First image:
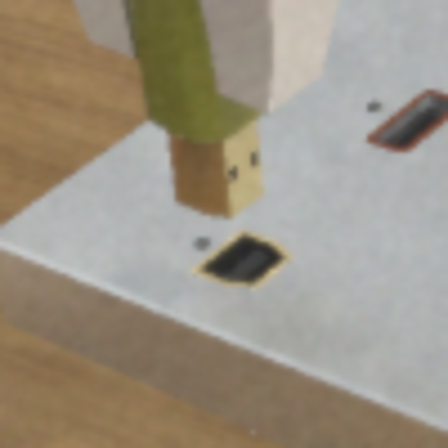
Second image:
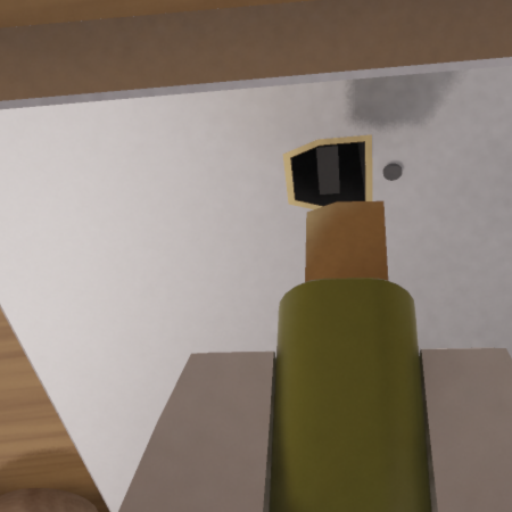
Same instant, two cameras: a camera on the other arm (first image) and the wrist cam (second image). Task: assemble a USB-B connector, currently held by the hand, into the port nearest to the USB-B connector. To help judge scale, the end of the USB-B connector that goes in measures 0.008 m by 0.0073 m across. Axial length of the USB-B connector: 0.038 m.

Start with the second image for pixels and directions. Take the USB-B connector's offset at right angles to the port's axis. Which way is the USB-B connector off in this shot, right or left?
It's off to the right.
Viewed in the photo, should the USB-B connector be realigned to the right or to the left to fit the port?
Left
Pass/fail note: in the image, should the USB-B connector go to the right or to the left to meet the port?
To the left
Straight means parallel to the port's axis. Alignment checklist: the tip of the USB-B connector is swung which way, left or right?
right
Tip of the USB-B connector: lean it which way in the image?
Left
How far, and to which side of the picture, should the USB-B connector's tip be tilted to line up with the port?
4° to the left
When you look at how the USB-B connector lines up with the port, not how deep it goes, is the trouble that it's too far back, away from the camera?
No
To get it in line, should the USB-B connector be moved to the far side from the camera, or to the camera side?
To the far side from the camera, 0.8 mm.
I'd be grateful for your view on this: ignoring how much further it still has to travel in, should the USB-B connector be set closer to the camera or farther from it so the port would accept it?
farther
